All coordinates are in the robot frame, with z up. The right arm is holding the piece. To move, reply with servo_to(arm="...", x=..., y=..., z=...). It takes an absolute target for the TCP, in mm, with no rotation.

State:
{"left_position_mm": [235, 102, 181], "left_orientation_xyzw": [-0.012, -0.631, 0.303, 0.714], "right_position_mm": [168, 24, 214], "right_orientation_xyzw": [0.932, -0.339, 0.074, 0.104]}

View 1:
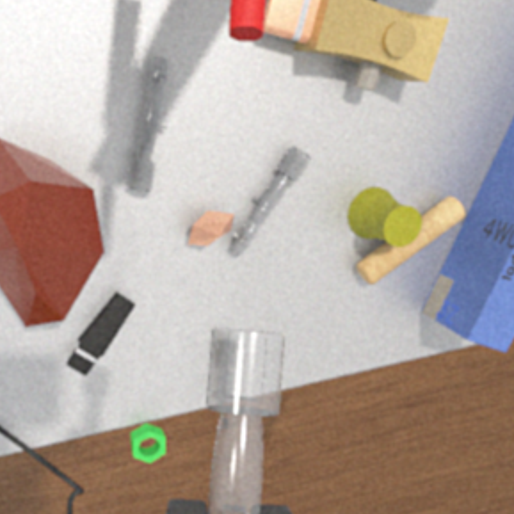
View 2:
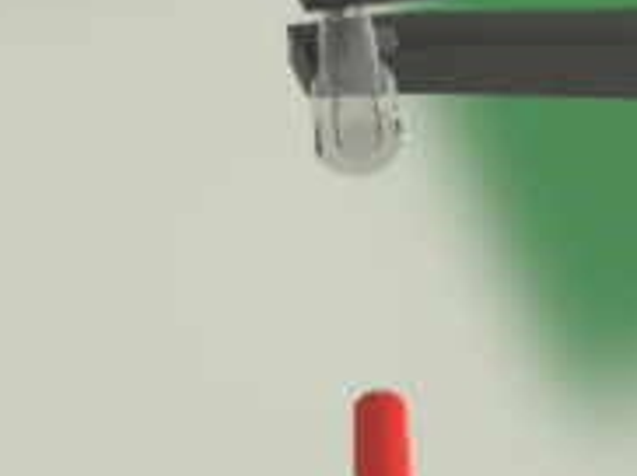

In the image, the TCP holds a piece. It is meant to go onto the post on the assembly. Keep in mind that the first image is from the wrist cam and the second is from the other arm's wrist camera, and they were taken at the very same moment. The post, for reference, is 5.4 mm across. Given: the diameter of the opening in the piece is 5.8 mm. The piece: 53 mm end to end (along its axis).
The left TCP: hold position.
servo_to(arm="left", x=235, y=102, z=181)
